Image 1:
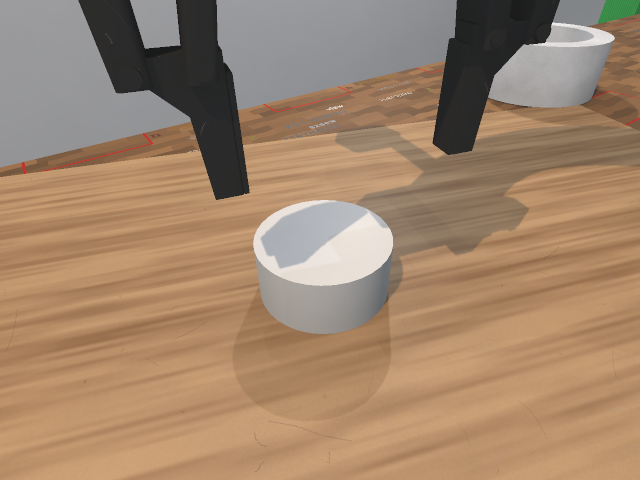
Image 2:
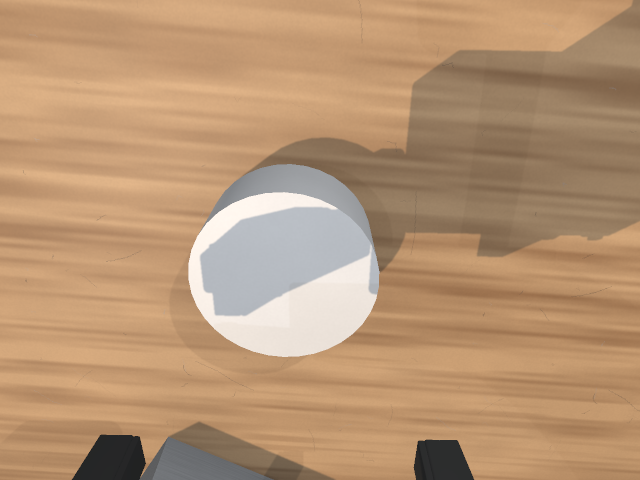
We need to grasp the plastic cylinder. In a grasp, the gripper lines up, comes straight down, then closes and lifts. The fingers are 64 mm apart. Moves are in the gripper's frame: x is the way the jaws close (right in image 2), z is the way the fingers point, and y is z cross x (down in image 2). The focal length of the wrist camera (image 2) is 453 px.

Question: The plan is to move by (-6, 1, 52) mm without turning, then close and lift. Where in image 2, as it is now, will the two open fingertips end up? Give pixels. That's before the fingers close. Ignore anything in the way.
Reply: (179, 320) and (368, 323)

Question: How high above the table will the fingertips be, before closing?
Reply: 16 mm

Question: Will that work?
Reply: No

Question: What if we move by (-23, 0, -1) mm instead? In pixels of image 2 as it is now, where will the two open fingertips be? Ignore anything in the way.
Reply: (46, 450) and (319, 454)

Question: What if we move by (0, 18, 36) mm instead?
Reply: (191, 392) and (388, 395)

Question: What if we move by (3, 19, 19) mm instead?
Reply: (188, 441) and (408, 444)
